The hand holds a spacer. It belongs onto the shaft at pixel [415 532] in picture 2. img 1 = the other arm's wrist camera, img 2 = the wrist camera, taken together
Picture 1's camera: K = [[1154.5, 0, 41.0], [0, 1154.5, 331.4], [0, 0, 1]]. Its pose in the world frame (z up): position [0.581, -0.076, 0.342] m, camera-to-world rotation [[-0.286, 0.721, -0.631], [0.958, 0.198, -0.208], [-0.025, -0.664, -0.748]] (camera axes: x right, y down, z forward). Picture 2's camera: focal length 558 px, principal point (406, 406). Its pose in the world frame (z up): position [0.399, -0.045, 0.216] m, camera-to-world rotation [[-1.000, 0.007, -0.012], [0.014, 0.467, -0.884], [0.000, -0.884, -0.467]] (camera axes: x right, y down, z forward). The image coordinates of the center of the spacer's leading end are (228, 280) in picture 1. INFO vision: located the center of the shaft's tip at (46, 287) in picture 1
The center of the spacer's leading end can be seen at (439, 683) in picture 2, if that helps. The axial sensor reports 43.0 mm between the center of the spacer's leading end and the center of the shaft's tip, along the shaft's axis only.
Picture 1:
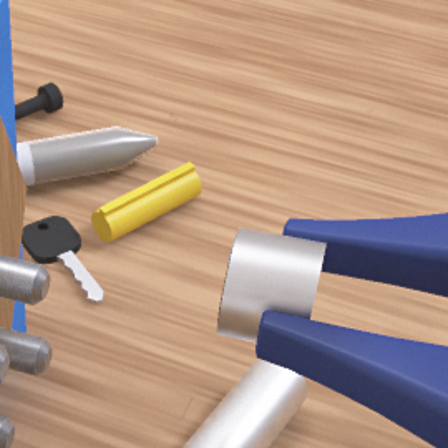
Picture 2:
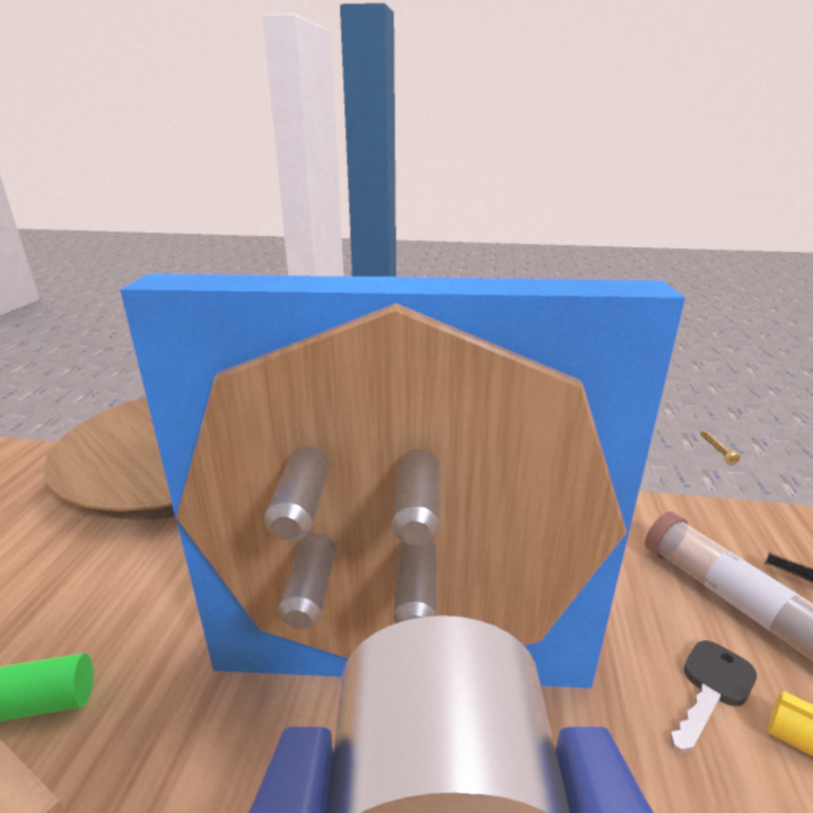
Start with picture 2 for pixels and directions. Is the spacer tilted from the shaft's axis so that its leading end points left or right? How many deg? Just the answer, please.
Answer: Left, 3°

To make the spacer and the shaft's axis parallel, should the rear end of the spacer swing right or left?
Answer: Left

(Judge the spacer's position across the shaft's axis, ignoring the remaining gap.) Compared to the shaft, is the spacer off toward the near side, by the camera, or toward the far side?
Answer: Toward the near side, 12.2 mm.

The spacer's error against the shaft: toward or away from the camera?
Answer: Toward

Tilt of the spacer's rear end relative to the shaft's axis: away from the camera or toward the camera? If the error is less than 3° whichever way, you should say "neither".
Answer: neither

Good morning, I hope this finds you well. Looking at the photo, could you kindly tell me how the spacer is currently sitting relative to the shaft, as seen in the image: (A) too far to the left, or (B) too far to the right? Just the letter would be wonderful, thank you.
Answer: B
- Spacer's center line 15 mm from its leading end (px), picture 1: (294, 293)
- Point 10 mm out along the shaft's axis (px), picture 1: (84, 296)
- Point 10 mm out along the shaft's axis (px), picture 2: (413, 567)
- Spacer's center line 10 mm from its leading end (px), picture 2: (444, 763)
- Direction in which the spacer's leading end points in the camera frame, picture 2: [0.00, -0.46, 0.89]
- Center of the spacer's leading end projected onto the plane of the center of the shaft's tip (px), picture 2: (439, 485)
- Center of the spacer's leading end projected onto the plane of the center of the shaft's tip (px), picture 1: (51, 238)

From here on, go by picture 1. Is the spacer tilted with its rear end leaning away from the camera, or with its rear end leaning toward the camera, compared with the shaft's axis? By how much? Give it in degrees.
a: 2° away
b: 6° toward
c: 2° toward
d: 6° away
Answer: a

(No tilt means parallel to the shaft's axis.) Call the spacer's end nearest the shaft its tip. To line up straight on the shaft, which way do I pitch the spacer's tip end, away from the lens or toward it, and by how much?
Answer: Away from the lens, 2°
